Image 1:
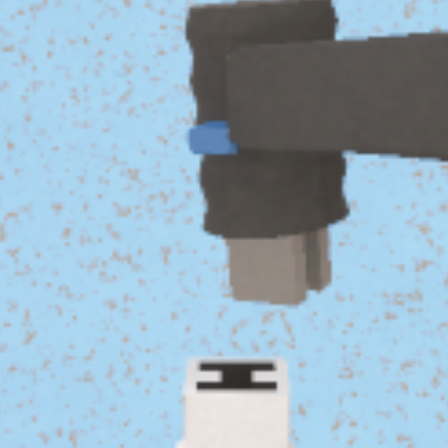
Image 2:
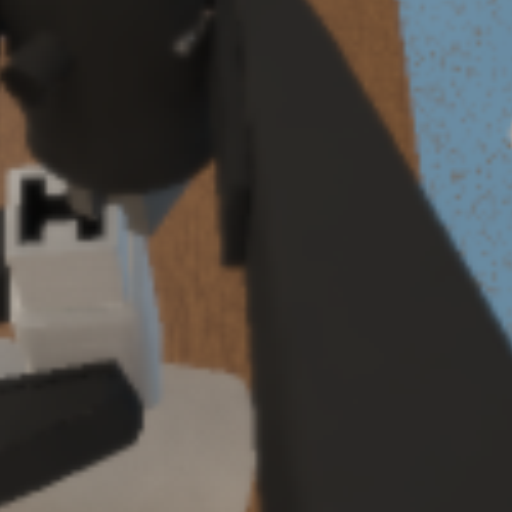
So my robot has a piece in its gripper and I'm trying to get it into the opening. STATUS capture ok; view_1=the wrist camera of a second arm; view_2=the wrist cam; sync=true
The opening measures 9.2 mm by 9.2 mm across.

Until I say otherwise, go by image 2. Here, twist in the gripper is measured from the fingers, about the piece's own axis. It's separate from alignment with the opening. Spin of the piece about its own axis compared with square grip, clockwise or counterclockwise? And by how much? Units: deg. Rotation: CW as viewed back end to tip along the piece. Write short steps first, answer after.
Across its tip, its midline runs from [97, 184] to [171, 209]
Square in the fingers, that would run from [91, 200] to [176, 192]
So it's rolled about 31° clockwise
Final answer: 31 deg clockwise
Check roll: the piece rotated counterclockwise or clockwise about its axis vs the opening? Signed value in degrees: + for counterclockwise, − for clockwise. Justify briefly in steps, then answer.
Across its tip, its midline runs from [97, 184] to [171, 209]
Matched to the opening, that would run from [91, 200] to [176, 193]
So it's rolled about 31° clockwise
Final answer: -31
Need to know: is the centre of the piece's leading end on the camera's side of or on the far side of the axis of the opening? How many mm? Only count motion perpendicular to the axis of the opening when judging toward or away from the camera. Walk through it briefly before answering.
Image 2: tip at [134, 197], opening at [61, 207]
Image 1: tip at [282, 292], opening at [236, 376]
Let g be the gap along the axis, d the offset away from image 2's camera, and s the offset to the right in image 2
s ≈ 7.5 mm
In image 2 it looks -0.7 mm out along the axis: 0.63 g + 0.78 d - 0.03 s = -0.7
In image 1 it looks 10.1 mm out along the axis: 0.93 g - 0.06 d + 0.36 s = 10.1
Solving: g = 7.5 mm, d = -6.7 mm
Final answer: 6.7 mm to the camera's side
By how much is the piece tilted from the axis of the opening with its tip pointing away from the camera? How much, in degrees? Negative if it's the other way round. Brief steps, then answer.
If it were straight, the piece would be seen about 39° from end-on
It's seen about 44° from end-on
Its back end leans 44 - 39 = 5° away from the camera, so its tip points towards the camera
Final answer: -5
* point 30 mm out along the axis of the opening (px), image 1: [240, 116]
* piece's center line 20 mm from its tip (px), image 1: [270, 128]
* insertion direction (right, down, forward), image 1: [-0.01, 0.92, 0.38]
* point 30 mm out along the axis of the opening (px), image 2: [14, 8]
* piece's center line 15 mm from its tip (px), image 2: [115, 86]
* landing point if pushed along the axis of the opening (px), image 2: [142, 241]
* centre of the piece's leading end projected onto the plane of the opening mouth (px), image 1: [280, 351]
